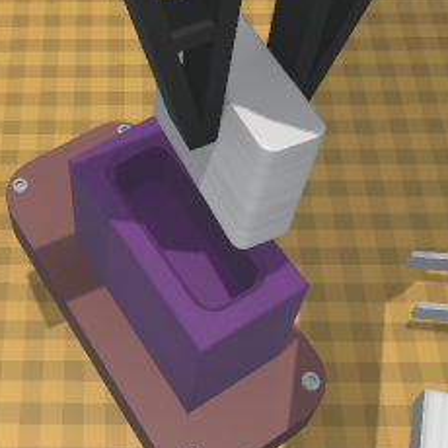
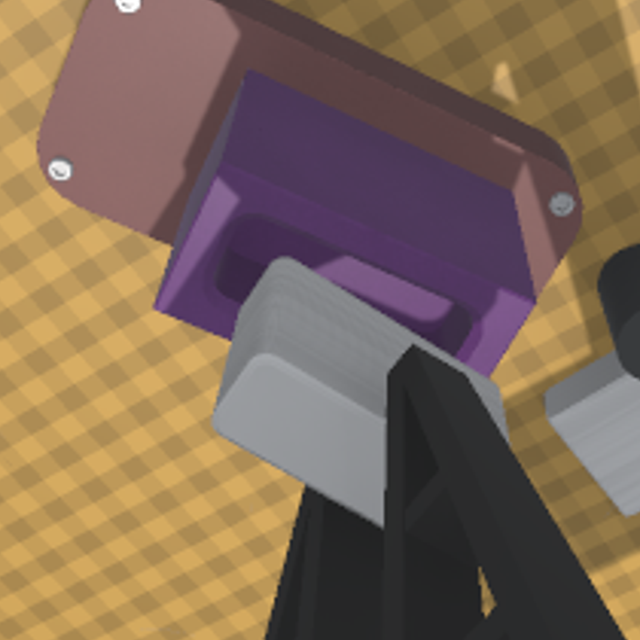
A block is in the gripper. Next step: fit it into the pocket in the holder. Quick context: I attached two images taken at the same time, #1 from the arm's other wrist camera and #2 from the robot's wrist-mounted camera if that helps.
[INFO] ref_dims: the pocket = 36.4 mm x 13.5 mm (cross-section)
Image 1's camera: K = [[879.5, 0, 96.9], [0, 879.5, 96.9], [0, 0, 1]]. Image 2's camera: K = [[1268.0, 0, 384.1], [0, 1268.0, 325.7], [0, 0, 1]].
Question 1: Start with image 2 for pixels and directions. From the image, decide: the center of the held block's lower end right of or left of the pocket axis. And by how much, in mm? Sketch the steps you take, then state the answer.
Leading end at (371, 353), pocket at (344, 307)
Gap along the axis ≈ 18.2 mm
Pushed straight in, it lands at (372, 285)
Its miss has a component of 27.6 px right
Scale that way ≈ 7.19 px/mm
Offset = 27.6 / 7.19 = 3.8 mm
=> Right, 3.8 mm
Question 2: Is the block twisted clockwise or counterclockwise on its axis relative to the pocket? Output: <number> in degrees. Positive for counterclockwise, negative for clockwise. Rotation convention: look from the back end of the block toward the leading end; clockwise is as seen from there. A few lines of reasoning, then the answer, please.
Across its leading end, its midline runs from (261, 286) to (476, 417)
Matched to the pocket, that would run from (253, 300) to (485, 404)
So it's rolled about 8° clockwise
=> -8
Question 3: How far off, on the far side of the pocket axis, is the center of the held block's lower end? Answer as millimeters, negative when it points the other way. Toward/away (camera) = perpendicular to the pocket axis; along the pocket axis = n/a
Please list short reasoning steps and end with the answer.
Image 2: leading end at (371, 353), pocket at (344, 307)
Image 1: leading end at (217, 167), pocket at (183, 218)
Let g be the gap along the axis, d the offset away from image 2's camera, and s the offset to the right in image 2
s ≈ 3.8 mm
In image 2 it looks 5.6 mm out along the axis: 0.48 g + 0.87 d - 0.02 s = 5.6
In image 1 it looks 9.8 mm out along the axis: 0.47 g - 0.8 d - 0.39 s = 9.8
Solving: g = 18.1 mm, d = -3.5 mm
=> -3.5
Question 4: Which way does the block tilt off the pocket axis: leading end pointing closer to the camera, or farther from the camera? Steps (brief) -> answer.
If it were straight, the block would be seen about 31° from end-on
It's seen about 25° from end-on
Its back end leans 31 - 25 = 6° closer to the camera, so its leading end points farther from the camera
=> Farther
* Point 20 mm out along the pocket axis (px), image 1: (189, 166)
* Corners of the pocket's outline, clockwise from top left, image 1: (106, 166), (160, 137), (266, 275), (208, 310)
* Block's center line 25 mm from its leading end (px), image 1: (238, 76)
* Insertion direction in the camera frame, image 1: [0.02, 0.58, 0.81]
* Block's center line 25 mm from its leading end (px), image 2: (369, 452)
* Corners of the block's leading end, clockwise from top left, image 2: (282, 256), (498, 389), (455, 444), (241, 316)
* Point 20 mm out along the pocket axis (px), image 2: (339, 383)
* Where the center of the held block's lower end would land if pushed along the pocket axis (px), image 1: (209, 215)
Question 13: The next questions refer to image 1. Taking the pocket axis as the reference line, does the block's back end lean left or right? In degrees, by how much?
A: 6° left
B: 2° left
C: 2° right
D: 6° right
C
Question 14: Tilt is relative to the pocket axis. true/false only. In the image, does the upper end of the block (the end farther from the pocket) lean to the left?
false
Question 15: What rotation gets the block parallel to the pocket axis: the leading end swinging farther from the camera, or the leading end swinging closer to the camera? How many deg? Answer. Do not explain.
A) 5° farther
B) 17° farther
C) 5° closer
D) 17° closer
A
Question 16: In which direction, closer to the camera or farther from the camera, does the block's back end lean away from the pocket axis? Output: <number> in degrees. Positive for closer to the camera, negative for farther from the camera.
-5
